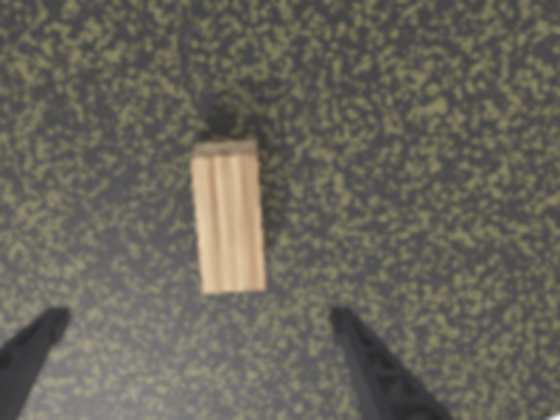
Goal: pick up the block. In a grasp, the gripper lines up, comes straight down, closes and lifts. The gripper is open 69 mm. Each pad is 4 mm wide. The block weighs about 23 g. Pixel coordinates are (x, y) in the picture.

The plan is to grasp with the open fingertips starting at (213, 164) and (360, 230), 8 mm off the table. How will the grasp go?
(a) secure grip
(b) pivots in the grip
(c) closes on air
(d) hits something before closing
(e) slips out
d
